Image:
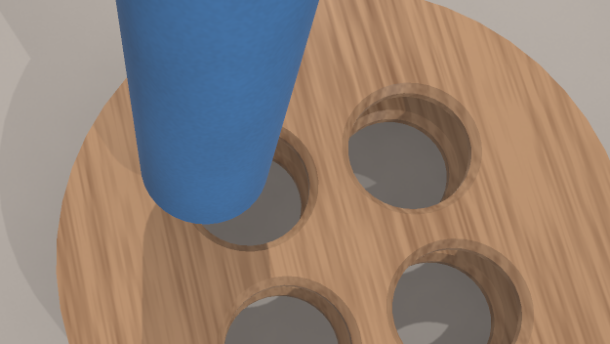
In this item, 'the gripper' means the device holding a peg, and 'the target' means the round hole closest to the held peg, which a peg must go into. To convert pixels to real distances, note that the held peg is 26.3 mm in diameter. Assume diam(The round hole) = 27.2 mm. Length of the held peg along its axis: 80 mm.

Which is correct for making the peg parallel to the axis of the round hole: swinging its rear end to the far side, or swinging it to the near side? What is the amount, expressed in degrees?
6 deg to the near side

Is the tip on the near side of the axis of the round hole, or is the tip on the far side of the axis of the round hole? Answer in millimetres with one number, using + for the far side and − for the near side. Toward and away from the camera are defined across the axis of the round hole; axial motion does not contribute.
0.4

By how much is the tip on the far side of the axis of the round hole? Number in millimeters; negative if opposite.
0.4

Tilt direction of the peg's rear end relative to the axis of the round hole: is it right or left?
right

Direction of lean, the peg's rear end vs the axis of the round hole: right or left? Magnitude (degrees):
3 deg right
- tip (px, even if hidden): (204, 168)
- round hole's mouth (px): (248, 183)
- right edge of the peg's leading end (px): (257, 170)
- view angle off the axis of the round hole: 18 deg
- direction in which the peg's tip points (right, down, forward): [-0.02, 0.28, 0.96]
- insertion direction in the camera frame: [0.04, 0.18, 0.98]
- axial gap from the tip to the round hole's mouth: 8.3 mm
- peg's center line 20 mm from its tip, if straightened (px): (201, 130)
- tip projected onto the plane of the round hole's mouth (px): (205, 180)
